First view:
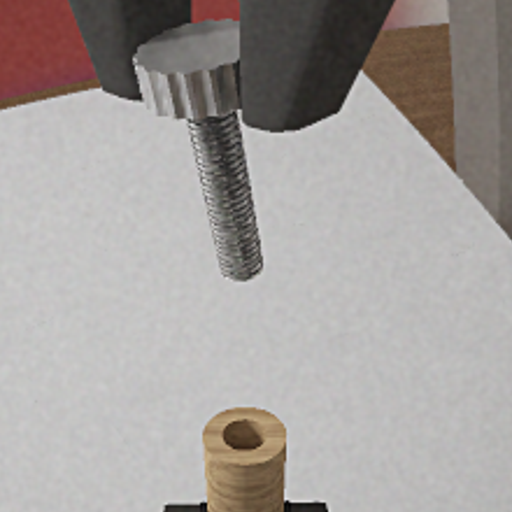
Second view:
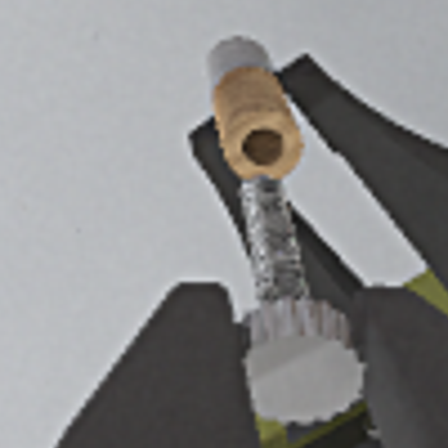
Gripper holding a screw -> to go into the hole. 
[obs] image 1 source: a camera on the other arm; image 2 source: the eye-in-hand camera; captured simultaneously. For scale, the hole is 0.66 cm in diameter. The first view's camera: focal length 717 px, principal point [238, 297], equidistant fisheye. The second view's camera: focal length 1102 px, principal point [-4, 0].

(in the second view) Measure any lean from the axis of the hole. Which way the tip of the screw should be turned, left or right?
It should be turned to the left.

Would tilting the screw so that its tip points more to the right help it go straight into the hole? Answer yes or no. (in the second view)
no

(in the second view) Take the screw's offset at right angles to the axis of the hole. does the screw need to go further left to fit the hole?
no

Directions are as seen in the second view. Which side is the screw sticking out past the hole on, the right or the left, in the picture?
left

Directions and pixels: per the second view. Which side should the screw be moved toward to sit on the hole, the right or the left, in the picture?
right

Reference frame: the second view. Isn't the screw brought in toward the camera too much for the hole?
Yes

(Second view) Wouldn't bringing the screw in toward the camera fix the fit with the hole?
No

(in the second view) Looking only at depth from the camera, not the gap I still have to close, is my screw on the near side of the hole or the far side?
It's on the near side.

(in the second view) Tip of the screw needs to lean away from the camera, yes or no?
Yes
